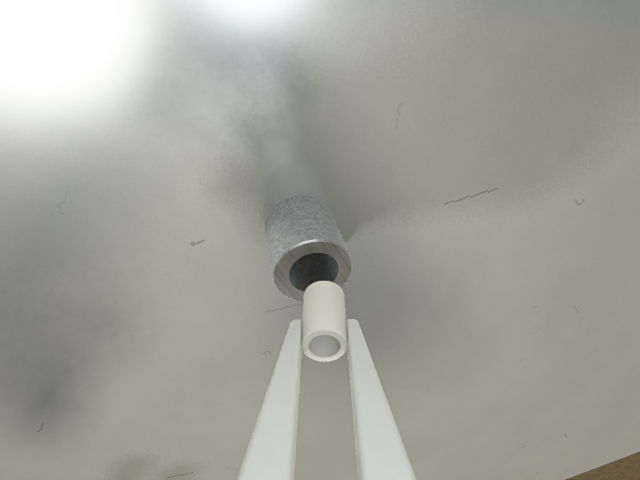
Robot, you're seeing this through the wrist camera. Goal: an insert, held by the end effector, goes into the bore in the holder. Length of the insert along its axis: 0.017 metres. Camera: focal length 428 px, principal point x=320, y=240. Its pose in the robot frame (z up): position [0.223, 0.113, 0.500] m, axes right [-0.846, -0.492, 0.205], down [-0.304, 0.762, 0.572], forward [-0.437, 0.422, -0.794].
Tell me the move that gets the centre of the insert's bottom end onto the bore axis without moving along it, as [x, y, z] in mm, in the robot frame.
[1.6, -0.7, 0.0]
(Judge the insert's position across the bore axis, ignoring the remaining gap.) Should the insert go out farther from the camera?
No
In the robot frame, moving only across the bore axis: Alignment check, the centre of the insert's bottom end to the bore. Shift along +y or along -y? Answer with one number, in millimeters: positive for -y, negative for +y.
0.7
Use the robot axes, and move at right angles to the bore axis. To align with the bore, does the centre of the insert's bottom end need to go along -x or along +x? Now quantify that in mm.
1.6 mm +x
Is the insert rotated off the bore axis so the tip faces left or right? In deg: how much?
11 degrees right
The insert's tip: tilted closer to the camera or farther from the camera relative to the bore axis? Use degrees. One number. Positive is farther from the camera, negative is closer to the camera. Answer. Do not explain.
6
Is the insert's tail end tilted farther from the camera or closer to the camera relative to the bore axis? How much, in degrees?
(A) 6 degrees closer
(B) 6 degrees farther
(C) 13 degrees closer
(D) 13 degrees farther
A
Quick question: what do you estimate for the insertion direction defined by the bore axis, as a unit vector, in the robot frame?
[0.00, 0.00, -1.00]
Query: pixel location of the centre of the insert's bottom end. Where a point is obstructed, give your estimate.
x=323, y=296
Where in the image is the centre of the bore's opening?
x=313, y=273
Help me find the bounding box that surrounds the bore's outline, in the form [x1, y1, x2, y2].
[289, 252, 338, 292]
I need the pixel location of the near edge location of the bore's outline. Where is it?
x=308, y=254
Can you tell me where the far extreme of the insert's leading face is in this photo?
x=328, y=312
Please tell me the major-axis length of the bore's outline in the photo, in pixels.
50
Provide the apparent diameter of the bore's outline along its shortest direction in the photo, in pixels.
38
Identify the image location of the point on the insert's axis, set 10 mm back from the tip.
x=324, y=324
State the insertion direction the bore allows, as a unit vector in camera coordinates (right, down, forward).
[-0.20, -0.57, 0.79]
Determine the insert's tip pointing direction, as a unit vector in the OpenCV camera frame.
[0.00, -0.53, 0.85]
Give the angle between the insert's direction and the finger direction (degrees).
5
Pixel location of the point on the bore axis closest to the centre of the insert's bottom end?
x=320, y=293
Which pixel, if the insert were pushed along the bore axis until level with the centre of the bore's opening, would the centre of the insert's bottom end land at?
x=317, y=276
